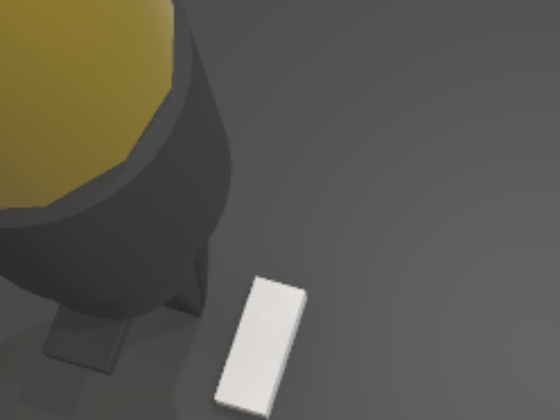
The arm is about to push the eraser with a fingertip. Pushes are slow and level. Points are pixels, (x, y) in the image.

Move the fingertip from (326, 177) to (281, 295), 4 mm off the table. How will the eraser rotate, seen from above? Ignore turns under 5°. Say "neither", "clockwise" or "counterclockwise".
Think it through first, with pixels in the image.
In the image, it goes mostly down.
The center of mass is at (261, 347).
The push's line passes through the center of mass.
Pushing down, through the center of mass, slides it with almost no turn.
Answer: neither
